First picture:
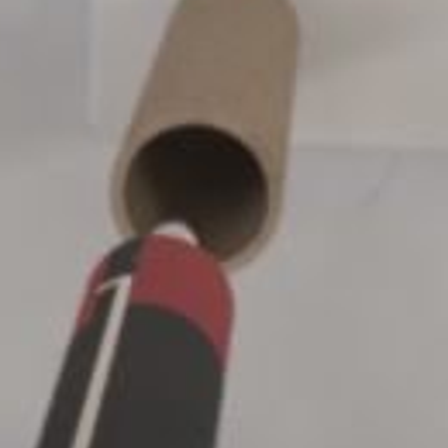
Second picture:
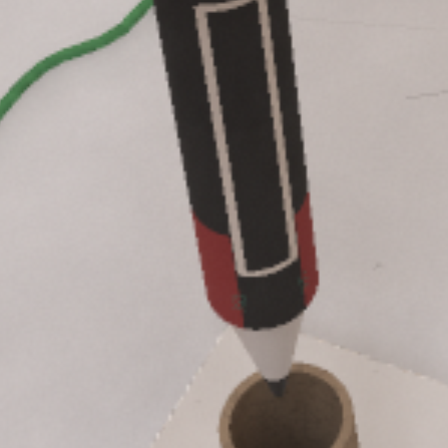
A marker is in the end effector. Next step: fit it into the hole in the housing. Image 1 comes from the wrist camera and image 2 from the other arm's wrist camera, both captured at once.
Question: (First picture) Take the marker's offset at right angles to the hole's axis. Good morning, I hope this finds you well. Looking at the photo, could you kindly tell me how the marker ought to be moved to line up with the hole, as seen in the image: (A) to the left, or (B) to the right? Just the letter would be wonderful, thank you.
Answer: B
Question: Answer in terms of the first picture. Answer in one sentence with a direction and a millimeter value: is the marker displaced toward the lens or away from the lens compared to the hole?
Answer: It is displaced 0.8 mm away from the lens.
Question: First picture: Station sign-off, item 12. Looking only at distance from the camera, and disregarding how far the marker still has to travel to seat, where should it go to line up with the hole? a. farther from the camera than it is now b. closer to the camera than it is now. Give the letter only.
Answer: b
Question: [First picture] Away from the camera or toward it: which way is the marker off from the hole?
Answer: away
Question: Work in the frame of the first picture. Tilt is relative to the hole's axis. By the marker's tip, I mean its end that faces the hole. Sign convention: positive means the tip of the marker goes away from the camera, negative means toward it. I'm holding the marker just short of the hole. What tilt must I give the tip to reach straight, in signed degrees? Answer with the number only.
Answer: 2
